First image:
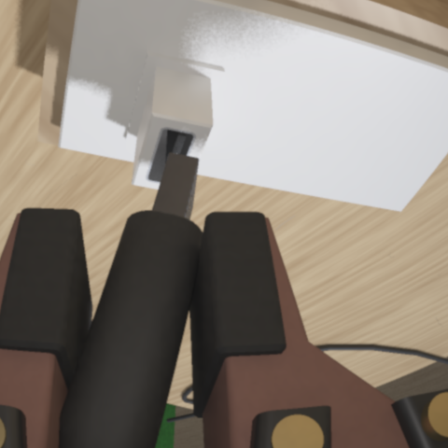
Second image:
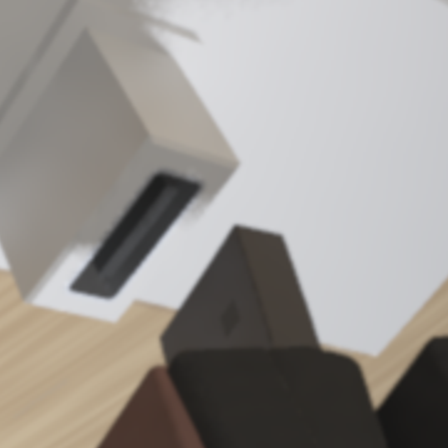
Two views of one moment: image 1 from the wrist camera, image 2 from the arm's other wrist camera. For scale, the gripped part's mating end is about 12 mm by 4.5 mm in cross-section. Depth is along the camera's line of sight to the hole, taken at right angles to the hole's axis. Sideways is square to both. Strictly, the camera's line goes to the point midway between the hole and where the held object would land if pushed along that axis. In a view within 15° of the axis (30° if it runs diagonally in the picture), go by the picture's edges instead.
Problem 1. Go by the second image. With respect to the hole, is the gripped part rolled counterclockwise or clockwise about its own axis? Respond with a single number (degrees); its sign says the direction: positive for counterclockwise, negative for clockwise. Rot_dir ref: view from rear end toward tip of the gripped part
11
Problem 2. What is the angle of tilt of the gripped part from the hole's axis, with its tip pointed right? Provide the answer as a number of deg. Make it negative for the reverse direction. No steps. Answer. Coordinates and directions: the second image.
9
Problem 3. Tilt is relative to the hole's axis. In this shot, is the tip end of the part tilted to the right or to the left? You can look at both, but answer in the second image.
It's tilted to the right.
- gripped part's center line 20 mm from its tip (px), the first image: (150,295)
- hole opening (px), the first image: (169,158)
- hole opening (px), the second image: (134,238)
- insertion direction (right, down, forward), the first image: [0.07, -0.67, 0.73]
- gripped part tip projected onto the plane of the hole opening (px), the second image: (175,202)
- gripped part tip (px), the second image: (219,286)
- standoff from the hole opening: 8.5 mm
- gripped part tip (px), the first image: (181,180)
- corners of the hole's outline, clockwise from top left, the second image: (156,170), (204,184), (112,300), (64,290)
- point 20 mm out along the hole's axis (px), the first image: (164,256)
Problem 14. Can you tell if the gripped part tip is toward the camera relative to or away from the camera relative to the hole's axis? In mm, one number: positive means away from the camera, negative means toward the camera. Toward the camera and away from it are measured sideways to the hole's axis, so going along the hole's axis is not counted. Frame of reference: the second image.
-1.2
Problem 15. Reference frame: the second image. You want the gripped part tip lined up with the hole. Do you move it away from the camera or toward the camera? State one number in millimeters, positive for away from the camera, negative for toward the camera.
1.2
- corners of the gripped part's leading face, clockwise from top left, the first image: (169,151), (199,156), (193,207), (165,201)
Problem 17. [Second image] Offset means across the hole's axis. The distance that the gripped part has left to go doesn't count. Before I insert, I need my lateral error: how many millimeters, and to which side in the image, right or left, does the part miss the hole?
4.1 mm, right
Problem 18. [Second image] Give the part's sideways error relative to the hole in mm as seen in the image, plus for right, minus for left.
+4.1 mm
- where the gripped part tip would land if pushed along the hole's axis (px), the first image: (182,142)
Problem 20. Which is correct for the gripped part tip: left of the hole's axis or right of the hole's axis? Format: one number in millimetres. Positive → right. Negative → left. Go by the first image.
2.1
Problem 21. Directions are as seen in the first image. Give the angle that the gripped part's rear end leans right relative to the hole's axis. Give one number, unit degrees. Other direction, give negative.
-10
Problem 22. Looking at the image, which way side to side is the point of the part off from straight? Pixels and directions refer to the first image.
Right
